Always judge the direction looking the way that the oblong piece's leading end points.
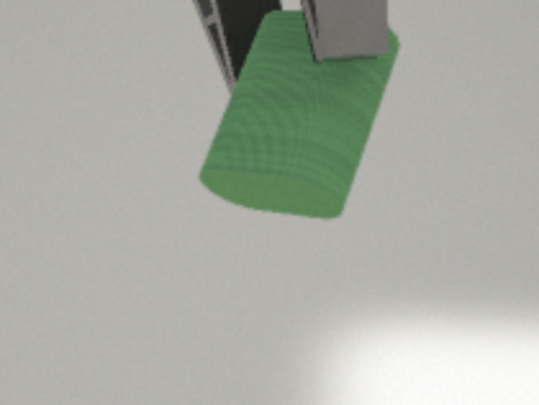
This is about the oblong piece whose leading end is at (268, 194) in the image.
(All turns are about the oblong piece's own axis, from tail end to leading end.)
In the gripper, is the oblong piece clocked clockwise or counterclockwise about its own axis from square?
Counterclockwise
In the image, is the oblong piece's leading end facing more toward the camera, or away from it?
Toward
